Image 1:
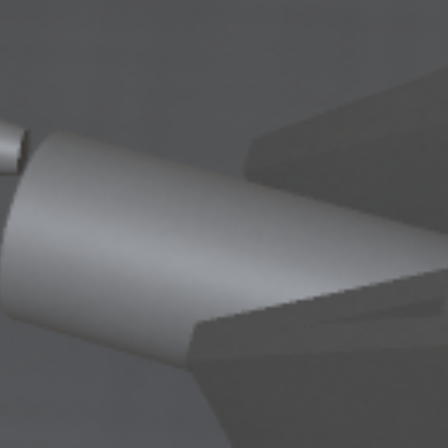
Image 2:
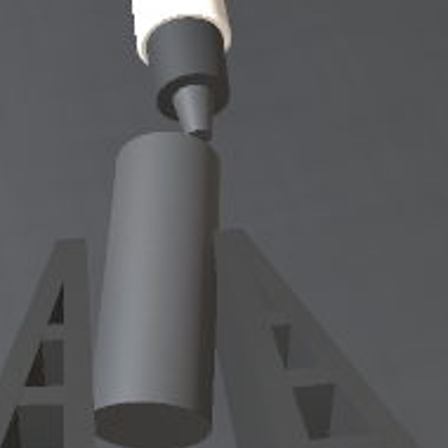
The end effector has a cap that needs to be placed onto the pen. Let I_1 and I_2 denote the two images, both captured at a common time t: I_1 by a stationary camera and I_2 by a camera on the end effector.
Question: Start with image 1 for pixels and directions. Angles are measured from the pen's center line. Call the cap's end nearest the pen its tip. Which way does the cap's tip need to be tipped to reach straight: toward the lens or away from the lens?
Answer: Toward the lens, by 6.6°.
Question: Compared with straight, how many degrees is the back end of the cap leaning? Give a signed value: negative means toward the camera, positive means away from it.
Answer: -6.6°
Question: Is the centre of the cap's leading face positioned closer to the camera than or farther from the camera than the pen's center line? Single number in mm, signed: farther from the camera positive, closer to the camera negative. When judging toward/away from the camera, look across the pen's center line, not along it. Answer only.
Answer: -1.2
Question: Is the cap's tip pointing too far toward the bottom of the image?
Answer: No
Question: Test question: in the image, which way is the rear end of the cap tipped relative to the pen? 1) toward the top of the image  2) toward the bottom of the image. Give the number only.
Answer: 2
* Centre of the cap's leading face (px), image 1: (34, 223)
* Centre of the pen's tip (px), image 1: (23, 151)
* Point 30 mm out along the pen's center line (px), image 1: (364, 212)
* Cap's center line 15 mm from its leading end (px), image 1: (197, 269)
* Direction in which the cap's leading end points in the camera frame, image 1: [-0.92, -0.19, 0.35]
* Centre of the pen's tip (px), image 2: (199, 137)
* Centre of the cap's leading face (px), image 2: (168, 163)
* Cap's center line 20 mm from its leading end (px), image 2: (161, 269)
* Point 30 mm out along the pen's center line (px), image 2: (222, 301)
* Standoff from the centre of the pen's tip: 2.2 mm
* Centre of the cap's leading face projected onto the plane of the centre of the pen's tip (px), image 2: (167, 152)
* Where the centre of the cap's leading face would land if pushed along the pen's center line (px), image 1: (9, 219)
